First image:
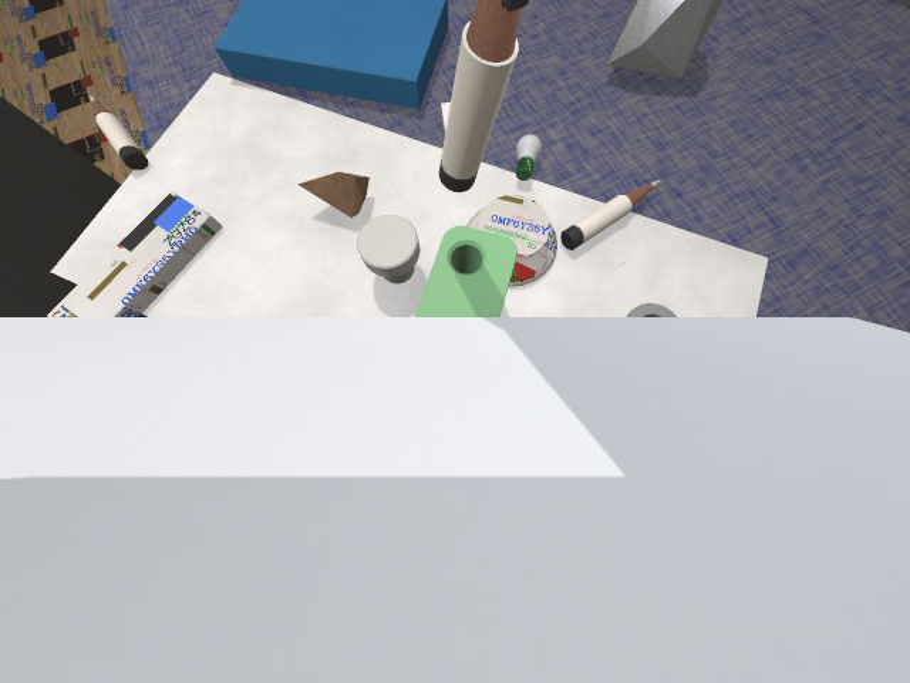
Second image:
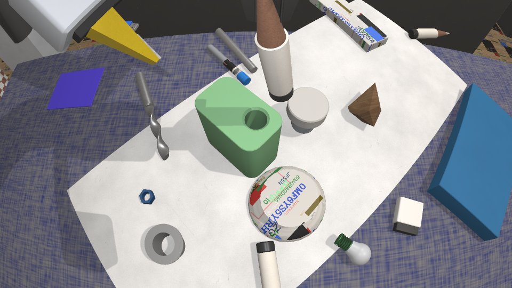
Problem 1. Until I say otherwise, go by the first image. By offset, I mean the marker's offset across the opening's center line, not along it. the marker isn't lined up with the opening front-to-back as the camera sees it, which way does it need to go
forward, toward the camera
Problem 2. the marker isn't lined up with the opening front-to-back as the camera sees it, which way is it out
back, away from the camera
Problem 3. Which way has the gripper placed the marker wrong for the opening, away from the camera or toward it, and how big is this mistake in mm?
Away from the camera, 16 mm.
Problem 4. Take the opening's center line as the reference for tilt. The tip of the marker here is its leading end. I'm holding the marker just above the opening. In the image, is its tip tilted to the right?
No
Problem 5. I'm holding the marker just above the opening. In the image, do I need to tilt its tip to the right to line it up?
Yes
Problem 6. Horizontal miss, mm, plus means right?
-5 mm
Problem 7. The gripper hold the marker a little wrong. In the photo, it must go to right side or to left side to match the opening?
Right side
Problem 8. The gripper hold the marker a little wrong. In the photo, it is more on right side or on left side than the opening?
Left side
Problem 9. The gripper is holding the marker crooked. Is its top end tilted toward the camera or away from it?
toward
